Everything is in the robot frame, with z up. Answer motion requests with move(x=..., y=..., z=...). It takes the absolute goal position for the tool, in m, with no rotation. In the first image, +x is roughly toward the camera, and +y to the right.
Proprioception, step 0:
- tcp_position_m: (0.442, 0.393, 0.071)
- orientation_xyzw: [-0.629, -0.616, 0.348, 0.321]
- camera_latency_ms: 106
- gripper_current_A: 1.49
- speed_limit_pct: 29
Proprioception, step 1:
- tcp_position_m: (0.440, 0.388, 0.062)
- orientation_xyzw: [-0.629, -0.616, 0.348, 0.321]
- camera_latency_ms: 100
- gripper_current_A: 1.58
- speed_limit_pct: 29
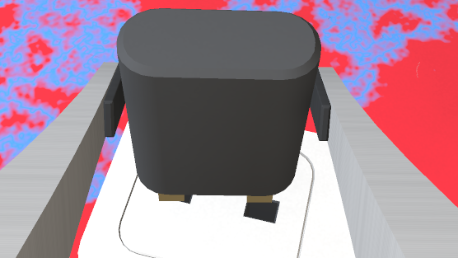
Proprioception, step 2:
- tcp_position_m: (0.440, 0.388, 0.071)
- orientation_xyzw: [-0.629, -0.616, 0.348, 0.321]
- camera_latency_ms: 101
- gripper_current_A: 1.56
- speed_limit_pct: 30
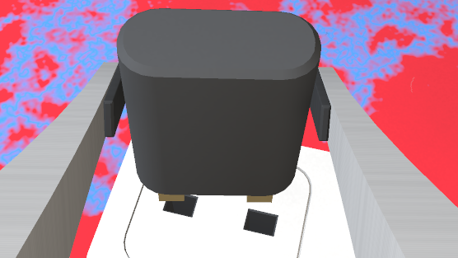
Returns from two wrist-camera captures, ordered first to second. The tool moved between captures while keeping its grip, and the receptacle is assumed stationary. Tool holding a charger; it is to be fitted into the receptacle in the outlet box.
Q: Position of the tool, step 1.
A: (0.440, 0.388, 0.062)
